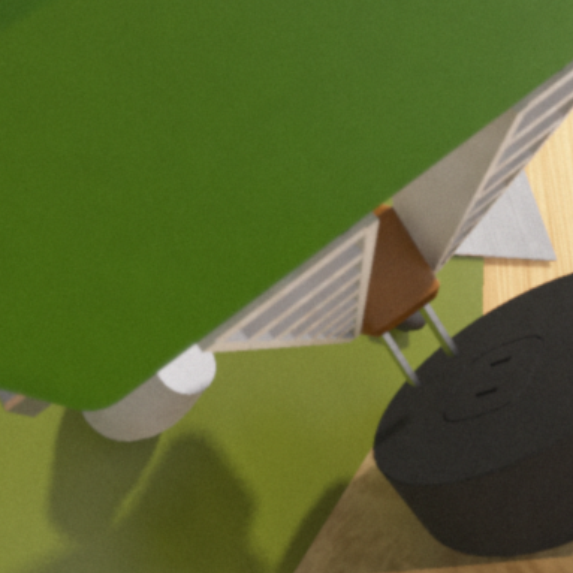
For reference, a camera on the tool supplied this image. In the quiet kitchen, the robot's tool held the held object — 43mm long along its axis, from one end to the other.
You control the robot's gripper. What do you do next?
Tilt the held object's back end 3° left and 3° to the near side, pivoting on its leading end. Roll it 40° counterclockwise, as seen from its back end. Move the held object 10.8 mm right and 8.0 mm to the near side. Then push it straight in.
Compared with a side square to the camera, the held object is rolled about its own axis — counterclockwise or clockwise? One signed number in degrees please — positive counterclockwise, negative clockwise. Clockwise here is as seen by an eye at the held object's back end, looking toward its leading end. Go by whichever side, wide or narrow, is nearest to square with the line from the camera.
13
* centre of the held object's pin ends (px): (435, 370)
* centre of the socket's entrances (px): (492, 377)
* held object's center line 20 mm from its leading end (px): (393, 305)
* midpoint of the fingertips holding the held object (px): (377, 287)
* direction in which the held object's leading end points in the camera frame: [0.54, 0.82, 0.19]
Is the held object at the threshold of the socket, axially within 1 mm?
no
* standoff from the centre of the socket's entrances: 6.9 mm
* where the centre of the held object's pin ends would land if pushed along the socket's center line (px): (450, 390)
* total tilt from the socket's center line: 4°
